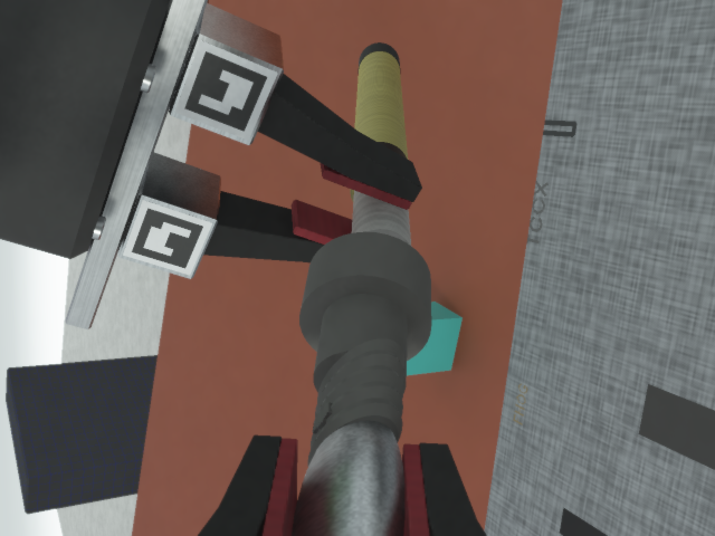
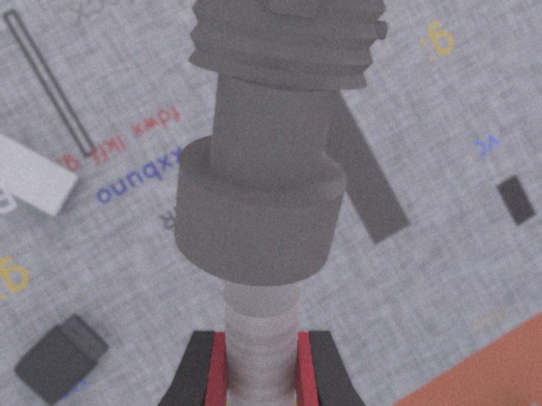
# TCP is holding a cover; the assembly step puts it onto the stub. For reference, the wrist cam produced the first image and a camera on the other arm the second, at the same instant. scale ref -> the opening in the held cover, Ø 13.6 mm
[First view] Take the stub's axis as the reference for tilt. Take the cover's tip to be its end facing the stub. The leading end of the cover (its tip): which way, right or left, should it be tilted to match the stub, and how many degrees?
Left, 3°
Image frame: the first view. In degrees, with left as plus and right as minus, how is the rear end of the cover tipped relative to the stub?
+3°
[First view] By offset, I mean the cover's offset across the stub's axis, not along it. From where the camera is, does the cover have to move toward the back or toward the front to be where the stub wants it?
back
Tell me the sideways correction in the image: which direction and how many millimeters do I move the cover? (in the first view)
Right, 2.4 mm
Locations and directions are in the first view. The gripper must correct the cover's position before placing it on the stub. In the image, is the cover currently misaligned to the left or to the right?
To the left
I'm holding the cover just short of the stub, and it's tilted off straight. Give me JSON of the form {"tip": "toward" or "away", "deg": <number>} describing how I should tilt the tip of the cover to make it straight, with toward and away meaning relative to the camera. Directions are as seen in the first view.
{"tip": "away", "deg": 7}
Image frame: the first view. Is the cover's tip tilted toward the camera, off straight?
Yes.
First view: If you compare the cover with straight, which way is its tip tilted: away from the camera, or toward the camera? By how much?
Toward the camera, 7 degrees
